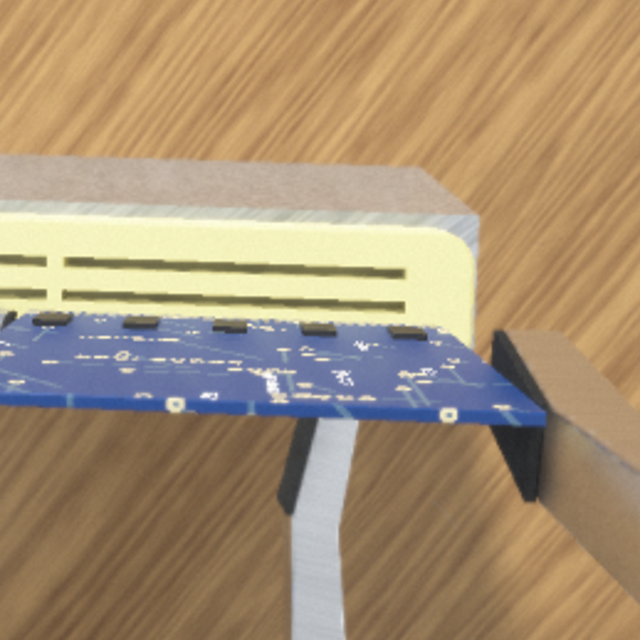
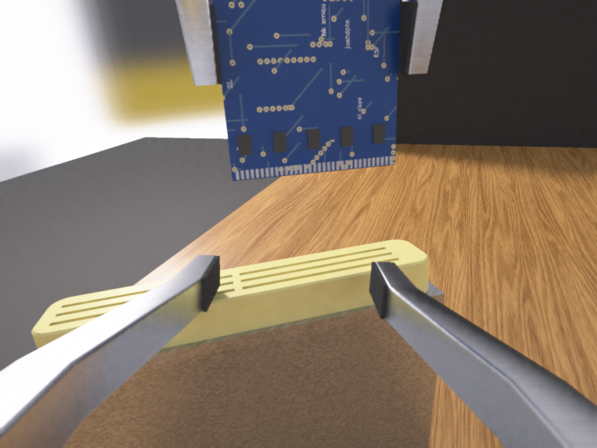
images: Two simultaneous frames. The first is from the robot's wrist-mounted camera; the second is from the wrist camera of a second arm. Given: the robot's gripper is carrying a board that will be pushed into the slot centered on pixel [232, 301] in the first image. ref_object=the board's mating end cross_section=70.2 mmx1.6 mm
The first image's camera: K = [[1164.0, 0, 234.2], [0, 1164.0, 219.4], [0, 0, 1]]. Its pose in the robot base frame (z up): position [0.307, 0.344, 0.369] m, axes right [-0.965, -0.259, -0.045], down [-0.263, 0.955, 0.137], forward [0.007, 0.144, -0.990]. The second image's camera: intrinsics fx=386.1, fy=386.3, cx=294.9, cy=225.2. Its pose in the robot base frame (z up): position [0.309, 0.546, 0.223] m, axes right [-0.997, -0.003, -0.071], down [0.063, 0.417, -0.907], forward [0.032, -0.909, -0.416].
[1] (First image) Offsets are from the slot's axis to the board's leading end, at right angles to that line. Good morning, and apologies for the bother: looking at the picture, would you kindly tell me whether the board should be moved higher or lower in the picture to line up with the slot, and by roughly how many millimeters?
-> Lower, by 1.1 mm

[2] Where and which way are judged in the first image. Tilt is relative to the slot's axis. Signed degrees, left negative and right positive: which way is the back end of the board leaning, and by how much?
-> +2°

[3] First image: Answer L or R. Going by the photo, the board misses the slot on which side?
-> R

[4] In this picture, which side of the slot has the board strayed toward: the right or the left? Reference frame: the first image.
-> It has strayed toward the right.

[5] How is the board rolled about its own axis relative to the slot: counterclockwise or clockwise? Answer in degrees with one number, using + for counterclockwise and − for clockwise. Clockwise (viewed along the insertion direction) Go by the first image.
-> 0

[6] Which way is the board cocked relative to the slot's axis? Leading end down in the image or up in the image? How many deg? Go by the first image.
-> Up, 1 degree
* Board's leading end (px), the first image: (235, 322)
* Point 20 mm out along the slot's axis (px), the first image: (227, 313)
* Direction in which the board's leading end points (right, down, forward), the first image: [0.01, -0.05, 1.00]
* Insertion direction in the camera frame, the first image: [0.04, -0.04, 1.00]
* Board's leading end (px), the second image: (316, 172)
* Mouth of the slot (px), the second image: (319, 266)
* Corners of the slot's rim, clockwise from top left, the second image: (242, 279), (389, 252), (391, 254), (242, 281)
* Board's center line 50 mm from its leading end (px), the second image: (311, 41)
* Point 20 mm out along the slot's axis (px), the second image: (315, 224)
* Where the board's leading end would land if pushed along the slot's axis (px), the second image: (323, 264)
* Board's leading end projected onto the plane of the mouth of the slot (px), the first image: (244, 296)

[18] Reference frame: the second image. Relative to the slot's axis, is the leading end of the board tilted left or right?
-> Left
